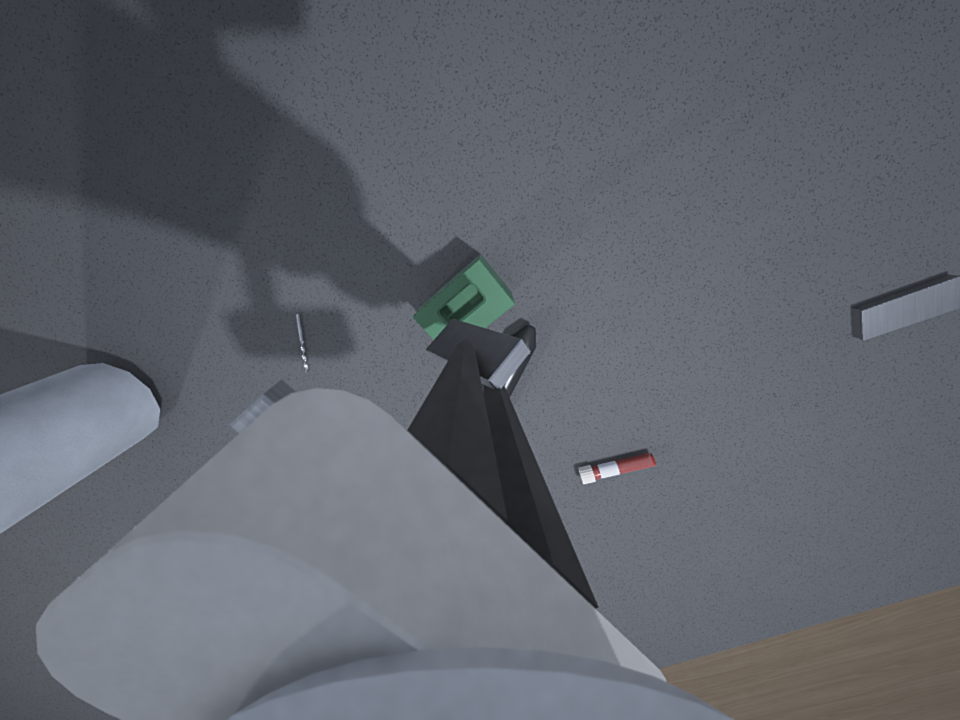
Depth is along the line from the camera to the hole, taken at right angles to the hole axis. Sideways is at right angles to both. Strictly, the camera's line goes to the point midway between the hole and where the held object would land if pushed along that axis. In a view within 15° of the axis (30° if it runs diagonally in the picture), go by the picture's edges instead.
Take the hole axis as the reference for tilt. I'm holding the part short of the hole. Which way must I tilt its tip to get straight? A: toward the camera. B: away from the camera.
A

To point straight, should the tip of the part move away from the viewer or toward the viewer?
toward

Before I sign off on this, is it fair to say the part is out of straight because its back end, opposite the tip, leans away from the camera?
No

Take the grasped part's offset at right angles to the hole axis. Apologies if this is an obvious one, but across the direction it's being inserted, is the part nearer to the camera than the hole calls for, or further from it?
further

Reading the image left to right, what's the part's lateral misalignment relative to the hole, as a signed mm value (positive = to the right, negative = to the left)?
-3.1 mm

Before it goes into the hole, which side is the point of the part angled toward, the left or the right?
It's angled toward the left.

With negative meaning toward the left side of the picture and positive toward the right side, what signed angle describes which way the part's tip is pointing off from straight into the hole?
-32°

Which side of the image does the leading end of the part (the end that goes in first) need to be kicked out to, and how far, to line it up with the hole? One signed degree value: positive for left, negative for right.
-32°
